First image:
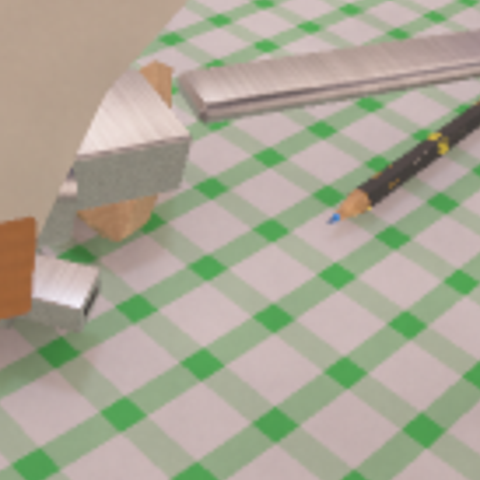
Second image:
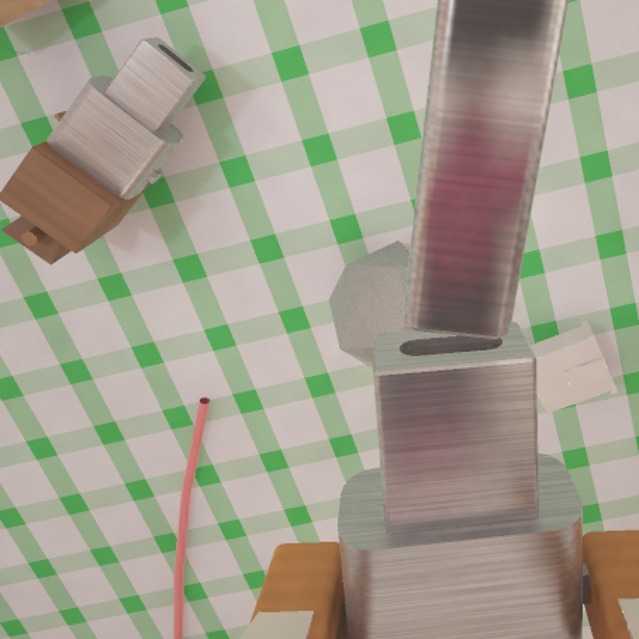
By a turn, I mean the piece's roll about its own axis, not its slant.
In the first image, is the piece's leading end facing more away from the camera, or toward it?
away
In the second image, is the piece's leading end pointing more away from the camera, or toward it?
toward
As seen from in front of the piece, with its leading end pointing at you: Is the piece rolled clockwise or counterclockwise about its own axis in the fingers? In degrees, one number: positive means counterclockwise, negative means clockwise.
5
